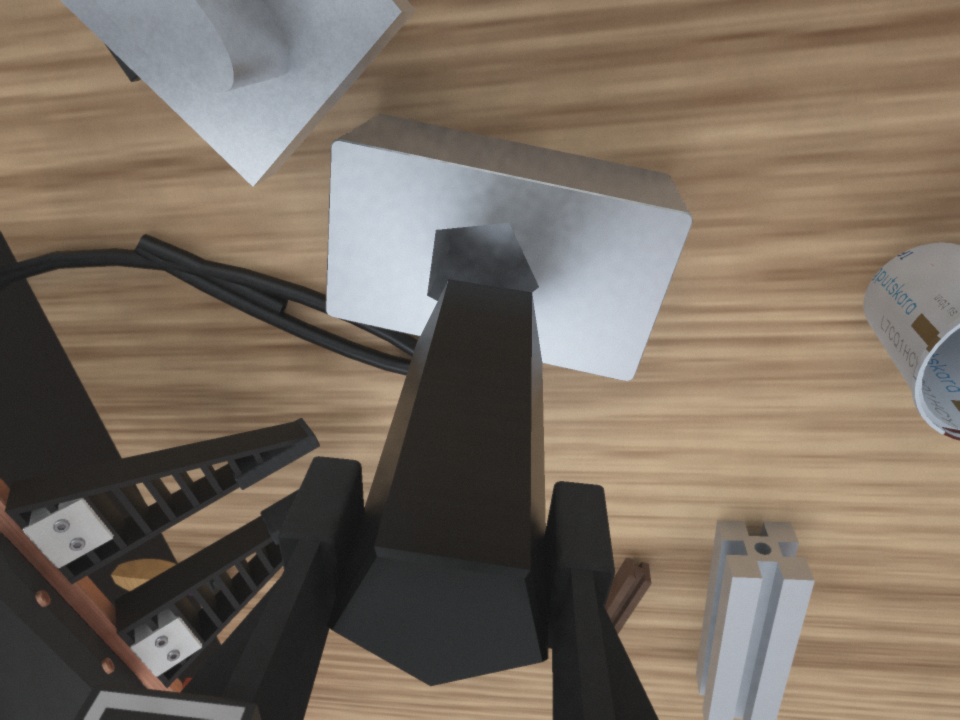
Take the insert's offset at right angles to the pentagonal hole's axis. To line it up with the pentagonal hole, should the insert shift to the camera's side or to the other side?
the camera's side

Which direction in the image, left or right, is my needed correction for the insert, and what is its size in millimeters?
Left, 5.6 mm

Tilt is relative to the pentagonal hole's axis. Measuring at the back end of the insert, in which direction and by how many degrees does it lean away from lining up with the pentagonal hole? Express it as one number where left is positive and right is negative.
-4°

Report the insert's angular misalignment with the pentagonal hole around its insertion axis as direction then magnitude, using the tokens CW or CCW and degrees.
CW 16

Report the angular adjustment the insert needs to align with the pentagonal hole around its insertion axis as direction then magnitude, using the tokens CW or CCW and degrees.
CCW 16
